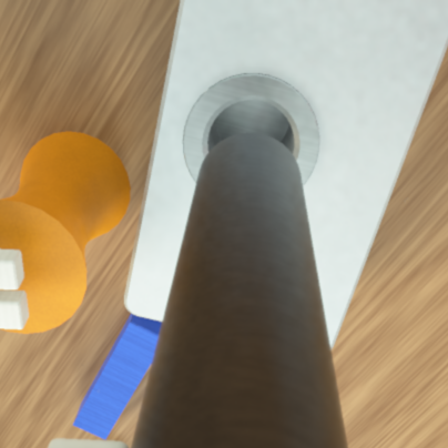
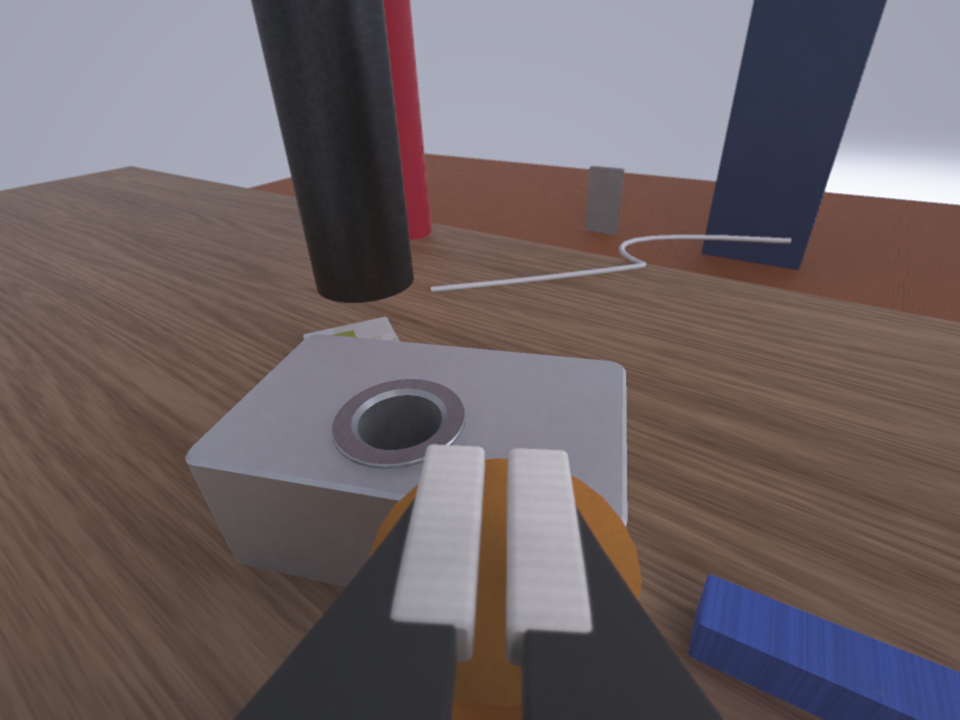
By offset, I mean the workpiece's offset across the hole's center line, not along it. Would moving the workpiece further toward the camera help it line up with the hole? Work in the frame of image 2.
Yes
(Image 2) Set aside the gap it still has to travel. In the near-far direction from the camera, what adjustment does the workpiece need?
Move it nearer the camera.
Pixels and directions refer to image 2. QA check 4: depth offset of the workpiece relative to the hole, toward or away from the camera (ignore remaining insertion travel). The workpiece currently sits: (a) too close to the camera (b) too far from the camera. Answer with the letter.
b
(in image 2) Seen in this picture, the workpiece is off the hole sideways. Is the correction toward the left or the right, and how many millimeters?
Toward the right, 2.6 mm
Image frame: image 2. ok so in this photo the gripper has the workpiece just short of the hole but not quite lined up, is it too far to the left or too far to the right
too far to the left
